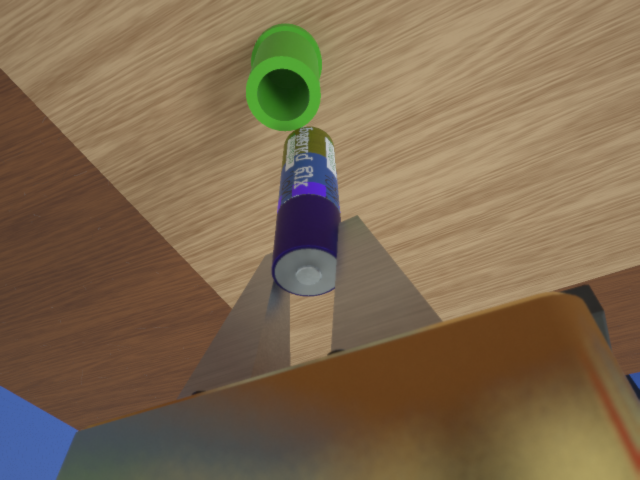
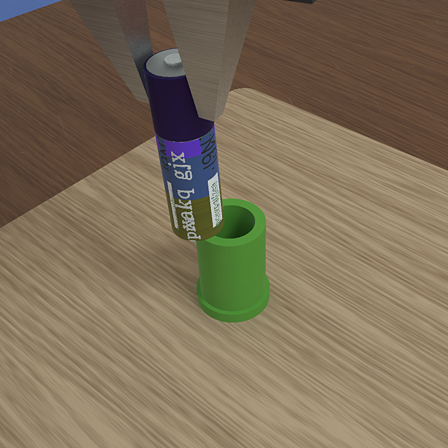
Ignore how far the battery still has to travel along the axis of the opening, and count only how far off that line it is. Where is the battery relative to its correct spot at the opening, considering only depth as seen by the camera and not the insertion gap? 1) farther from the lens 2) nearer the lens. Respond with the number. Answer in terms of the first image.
1

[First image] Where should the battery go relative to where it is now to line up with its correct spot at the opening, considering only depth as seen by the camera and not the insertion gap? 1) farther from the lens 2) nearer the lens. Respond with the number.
2

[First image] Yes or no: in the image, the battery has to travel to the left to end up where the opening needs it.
Yes

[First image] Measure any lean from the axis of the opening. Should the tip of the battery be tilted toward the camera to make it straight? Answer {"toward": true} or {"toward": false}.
{"toward": false}
